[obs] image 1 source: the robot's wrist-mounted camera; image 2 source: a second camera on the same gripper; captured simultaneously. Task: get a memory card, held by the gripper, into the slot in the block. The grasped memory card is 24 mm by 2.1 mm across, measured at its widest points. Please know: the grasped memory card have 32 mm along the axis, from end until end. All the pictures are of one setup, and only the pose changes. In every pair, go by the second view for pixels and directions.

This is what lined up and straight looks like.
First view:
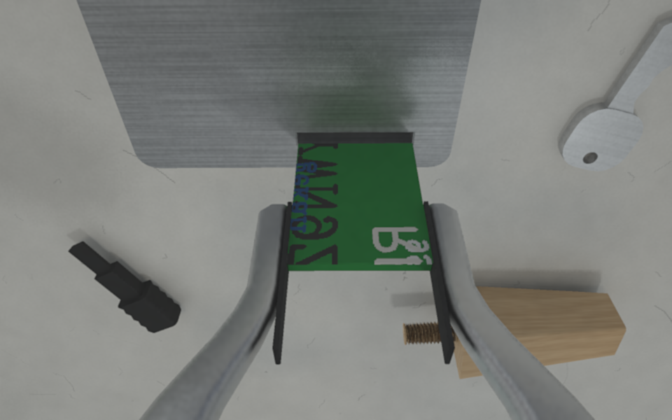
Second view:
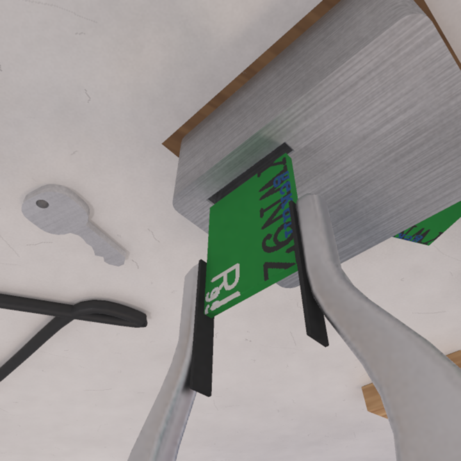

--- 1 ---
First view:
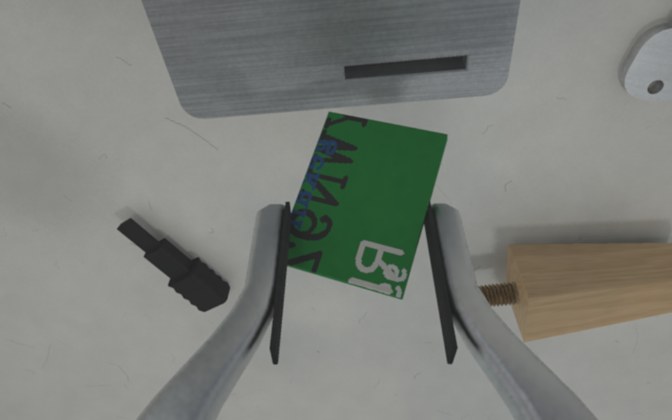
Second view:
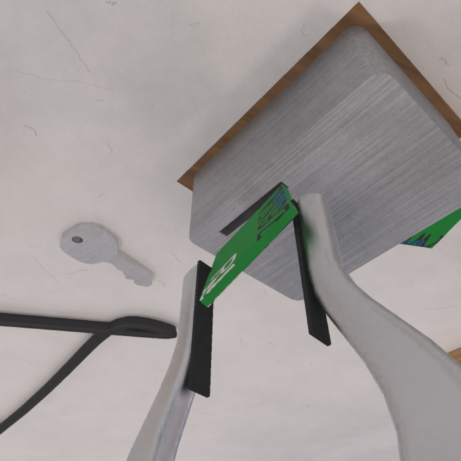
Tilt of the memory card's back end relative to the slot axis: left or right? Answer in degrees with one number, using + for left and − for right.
2.0

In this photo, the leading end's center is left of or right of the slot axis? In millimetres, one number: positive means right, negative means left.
-0.3

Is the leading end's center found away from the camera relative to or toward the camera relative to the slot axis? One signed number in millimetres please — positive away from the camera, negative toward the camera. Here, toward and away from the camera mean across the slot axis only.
-7.1

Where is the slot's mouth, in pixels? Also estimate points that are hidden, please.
[252, 211]

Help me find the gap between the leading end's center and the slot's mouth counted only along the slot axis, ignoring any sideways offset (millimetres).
11.5

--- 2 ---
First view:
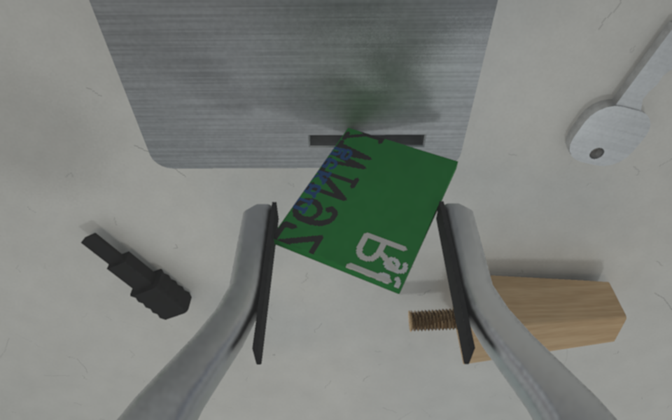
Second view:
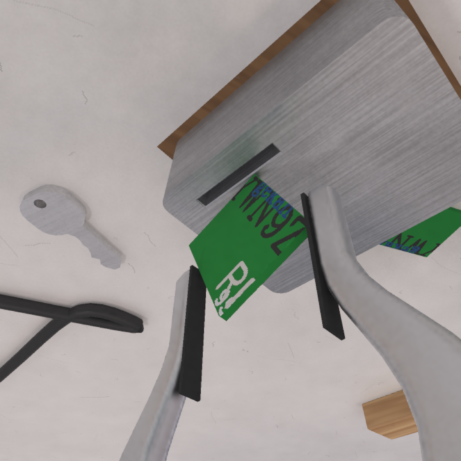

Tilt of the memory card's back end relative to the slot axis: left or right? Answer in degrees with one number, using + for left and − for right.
-16.3

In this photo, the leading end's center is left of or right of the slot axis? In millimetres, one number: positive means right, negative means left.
-2.6

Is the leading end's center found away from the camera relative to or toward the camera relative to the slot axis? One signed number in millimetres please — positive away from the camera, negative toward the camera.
6.9

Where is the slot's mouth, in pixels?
[236, 177]

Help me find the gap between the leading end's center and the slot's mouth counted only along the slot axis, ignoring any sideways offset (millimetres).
5.3
